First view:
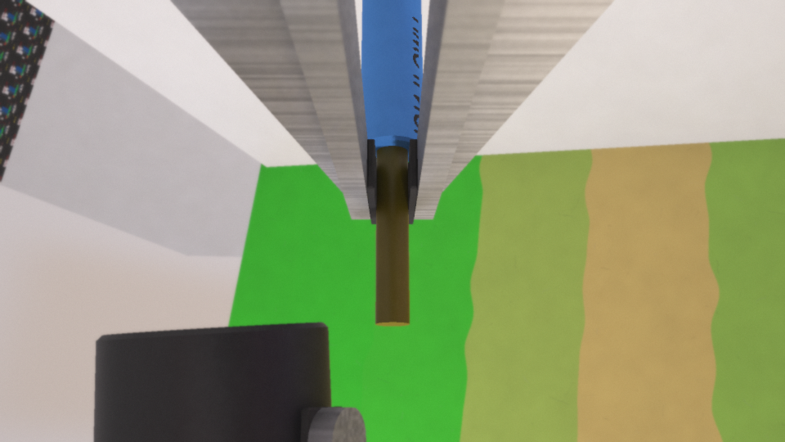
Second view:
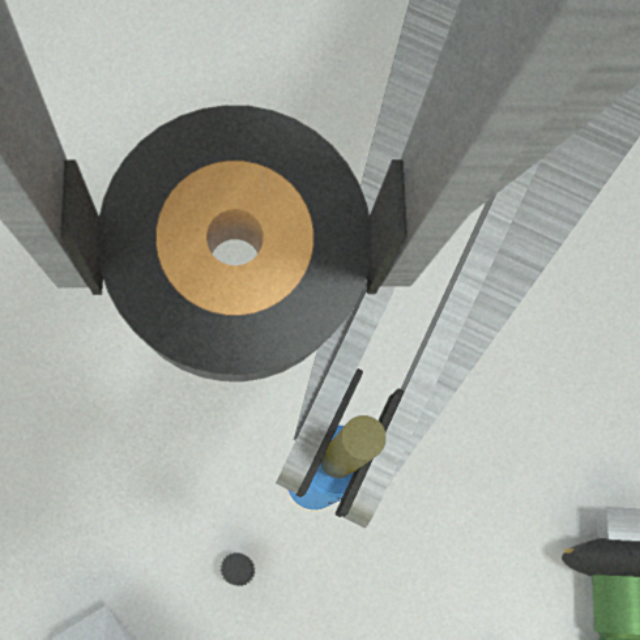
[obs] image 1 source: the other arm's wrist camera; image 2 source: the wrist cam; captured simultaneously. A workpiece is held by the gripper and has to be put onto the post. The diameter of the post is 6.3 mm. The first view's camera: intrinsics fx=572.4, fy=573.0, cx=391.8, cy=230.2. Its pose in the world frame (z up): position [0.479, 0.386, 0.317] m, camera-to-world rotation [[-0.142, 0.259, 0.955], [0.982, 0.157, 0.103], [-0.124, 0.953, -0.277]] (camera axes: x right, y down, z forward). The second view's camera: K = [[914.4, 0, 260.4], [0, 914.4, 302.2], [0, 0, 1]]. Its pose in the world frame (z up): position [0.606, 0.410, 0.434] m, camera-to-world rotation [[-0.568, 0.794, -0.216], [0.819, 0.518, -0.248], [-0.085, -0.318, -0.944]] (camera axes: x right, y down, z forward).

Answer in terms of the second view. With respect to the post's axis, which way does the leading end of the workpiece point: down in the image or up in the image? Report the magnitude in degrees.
Up, 7.4°
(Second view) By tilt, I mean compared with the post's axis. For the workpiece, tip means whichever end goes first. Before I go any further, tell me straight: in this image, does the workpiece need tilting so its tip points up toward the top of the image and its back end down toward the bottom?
No
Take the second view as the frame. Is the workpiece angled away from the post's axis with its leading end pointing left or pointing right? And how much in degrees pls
Left, 0.1°
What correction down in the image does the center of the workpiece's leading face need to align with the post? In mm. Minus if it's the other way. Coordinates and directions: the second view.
25.0
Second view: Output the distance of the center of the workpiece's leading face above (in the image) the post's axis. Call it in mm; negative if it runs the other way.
25.0
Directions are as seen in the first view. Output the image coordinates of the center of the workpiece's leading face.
(218, 328)
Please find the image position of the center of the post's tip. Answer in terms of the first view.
(392, 324)
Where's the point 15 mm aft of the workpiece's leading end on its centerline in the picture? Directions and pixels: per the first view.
(219, 427)
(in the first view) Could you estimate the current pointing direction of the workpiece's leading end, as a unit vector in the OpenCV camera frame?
[-0.06, -0.98, 0.16]
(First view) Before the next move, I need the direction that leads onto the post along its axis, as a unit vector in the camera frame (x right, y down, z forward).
[0.00, -0.96, 0.28]
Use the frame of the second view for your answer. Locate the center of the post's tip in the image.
(364, 437)
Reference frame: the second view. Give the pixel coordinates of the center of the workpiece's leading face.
(235, 263)
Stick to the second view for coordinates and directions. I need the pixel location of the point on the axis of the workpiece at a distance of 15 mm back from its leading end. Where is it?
(234, 243)
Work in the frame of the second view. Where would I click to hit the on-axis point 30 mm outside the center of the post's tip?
(400, 404)
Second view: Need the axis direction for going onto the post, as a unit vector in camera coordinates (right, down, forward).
[-0.03, 0.26, 0.96]
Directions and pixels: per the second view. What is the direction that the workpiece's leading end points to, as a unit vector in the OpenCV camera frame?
[-0.03, 0.14, 0.99]
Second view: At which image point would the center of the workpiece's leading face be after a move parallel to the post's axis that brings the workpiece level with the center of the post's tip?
(235, 268)
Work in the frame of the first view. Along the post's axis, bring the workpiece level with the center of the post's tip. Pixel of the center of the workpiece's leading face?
(219, 314)
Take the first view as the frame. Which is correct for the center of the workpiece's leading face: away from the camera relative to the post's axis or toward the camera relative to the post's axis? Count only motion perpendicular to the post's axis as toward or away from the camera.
Toward
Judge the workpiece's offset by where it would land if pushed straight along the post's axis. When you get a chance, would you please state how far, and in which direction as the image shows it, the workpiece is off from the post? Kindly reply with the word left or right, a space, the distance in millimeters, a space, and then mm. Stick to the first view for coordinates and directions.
left 29.3 mm
